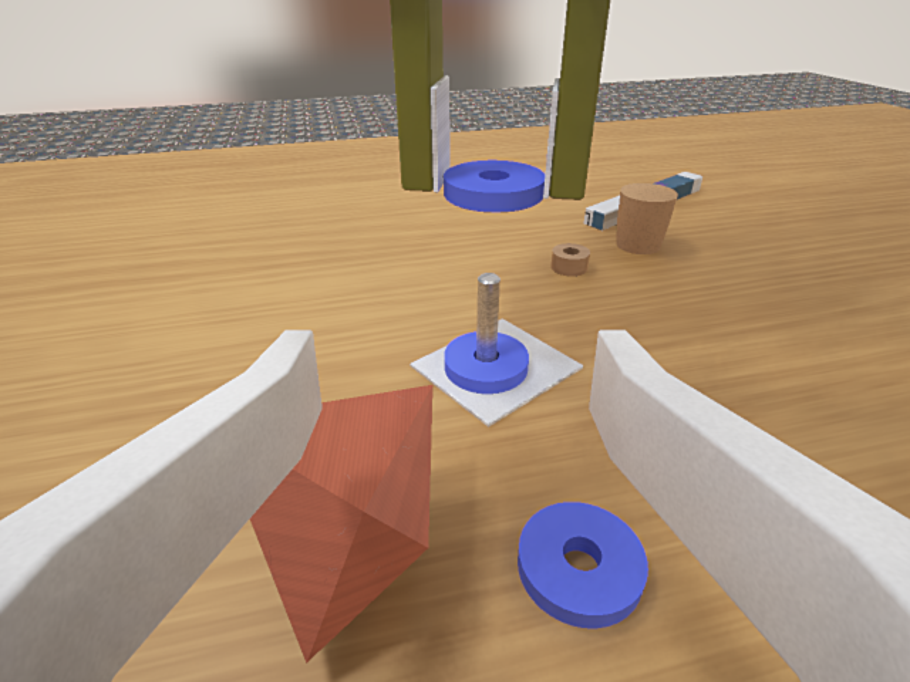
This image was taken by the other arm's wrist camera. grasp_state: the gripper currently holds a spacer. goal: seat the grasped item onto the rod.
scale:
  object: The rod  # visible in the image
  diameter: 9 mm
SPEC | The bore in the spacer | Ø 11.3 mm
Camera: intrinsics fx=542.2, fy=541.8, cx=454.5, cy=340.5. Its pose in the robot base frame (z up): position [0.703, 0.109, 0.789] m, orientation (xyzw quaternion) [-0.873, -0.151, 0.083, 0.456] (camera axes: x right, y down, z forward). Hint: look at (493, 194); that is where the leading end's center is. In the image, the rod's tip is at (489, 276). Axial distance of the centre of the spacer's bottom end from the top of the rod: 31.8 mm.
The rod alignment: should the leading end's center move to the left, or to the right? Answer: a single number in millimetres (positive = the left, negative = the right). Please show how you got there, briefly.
Leading end at (493, 194), rod at (489, 276)
Gap along the axis ≈ 31.8 mm
Pushed straight on, it lands at (490, 271)
Its miss has a component of 1.7 px to the right
Scale that way ≈ 2.51 px/mm
Offset = 1.7 / 2.51 = 0.7 mm
Final answer: 0.7
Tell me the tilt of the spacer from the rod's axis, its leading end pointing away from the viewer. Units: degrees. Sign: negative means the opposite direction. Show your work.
If it were straight, the spacer would be seen about 70° from end-on
It's seen about 70° from end-on
Its rear end leans 70 - 70 = 0°
Final answer: 0
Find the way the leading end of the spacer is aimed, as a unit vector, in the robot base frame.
[0.00, 0.00, -1.00]
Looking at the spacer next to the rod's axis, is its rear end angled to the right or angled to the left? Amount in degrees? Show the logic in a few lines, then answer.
Leading end at (493, 194)
10 mm back along its center line: (494, 167)
If it were straight, that would be at (494, 167)
The difference has a component of 0.0 px to the left
At about 2.79 px/mm, that's 0.0 / 2.79 = 0.0 mm
Its rear end leans asin(0.0 / 10) = 0° that way
Final answer: 0°
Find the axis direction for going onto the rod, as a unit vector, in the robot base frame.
[0.00, 0.00, -1.00]
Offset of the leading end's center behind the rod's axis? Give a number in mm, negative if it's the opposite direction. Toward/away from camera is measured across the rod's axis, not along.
5.0
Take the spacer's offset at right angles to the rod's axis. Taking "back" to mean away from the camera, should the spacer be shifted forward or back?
forward
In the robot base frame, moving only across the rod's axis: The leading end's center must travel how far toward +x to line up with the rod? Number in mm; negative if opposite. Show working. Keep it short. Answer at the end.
Move to the right ≈ -0.7 mm, along [0.96, 0.27, 0.00]
Move away from the viewer ≈ -5.0 mm, along [-0.27, 0.96, 0.00]
x: -0.7 × 0.96 + -5.0 × -0.27 = 0.7 mm
Final answer: 0.7
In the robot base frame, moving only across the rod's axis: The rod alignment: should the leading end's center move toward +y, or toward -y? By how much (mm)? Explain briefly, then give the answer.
Move to the right ≈ -0.7 mm, along [0.96, 0.27, 0.00]
Move away from the viewer ≈ -5.0 mm, along [-0.27, 0.96, 0.00]
y: -0.7 × 0.27 + -5.0 × 0.96 = -5.0 mm
Final answer: -y, 5.0 mm
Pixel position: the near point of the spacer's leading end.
(493, 212)
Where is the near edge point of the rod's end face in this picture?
(488, 281)
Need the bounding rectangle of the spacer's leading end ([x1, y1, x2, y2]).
[443, 178, 543, 212]
